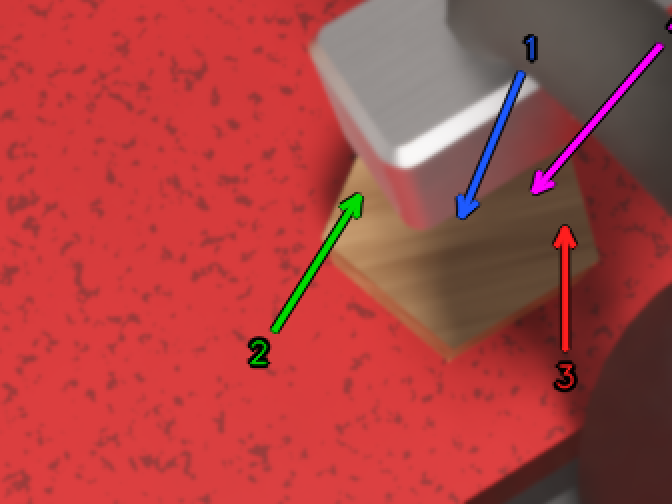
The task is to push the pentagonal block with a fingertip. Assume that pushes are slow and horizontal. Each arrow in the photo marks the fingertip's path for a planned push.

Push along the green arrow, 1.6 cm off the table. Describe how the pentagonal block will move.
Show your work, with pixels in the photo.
The push goes from [274, 329] to [358, 197].
In the photo, it goes mostly up.
The center of mass is at [460, 221].
The push's line passes left of the center of mass.
Pushing up, left of the center of mass, turns it clockwise.
Answer: It slides, and turns clockwise by about 30° (seen from above).
